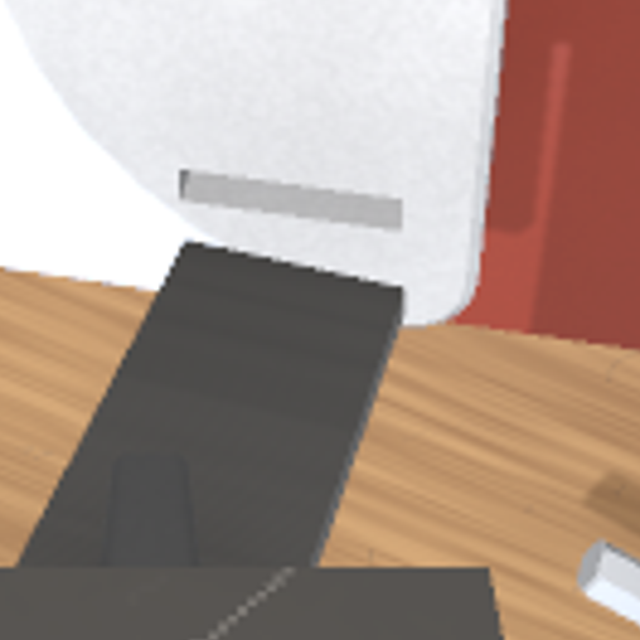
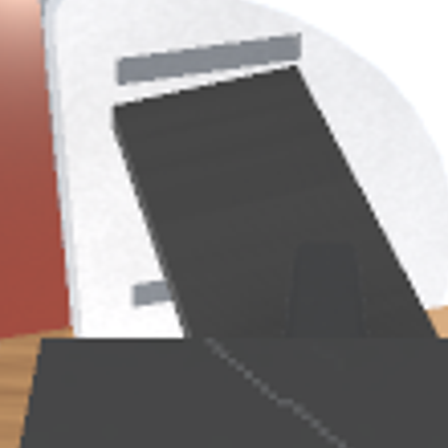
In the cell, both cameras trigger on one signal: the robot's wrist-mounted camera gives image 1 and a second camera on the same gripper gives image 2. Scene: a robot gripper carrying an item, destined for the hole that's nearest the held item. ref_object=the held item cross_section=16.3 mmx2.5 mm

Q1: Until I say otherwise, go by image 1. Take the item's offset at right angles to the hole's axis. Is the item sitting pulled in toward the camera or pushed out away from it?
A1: Pushed out away from the camera, 1.2 mm.

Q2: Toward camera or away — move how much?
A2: 1.2 mm toward the camera.

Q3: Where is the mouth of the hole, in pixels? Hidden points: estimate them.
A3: [289, 200]

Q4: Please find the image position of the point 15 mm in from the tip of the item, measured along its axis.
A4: [232, 418]

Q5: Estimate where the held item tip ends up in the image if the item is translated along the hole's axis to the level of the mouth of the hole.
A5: [307, 218]

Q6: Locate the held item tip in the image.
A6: [293, 275]

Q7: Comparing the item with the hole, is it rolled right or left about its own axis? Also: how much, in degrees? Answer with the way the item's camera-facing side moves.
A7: 0°

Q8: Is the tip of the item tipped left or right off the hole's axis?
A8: Right

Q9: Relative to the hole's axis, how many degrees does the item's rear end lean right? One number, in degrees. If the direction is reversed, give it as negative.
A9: -7

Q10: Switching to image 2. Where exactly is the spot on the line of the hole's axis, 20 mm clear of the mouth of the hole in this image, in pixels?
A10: [249, 215]

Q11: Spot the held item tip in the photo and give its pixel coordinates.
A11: [205, 95]

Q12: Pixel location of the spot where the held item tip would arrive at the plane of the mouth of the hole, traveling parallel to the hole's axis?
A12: [193, 48]

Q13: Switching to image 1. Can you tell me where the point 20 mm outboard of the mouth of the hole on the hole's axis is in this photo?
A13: [242, 387]

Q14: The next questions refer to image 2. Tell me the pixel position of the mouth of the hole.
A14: [209, 59]

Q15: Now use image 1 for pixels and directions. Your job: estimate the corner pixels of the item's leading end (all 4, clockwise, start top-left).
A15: [186, 237], [406, 286], [404, 314], [185, 264]

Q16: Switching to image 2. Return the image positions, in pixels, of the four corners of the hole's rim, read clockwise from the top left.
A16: [115, 58], [300, 33], [301, 59], [117, 85]

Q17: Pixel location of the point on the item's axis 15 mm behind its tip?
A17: [257, 214]

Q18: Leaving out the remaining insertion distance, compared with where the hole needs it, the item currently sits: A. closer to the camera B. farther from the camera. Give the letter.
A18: A
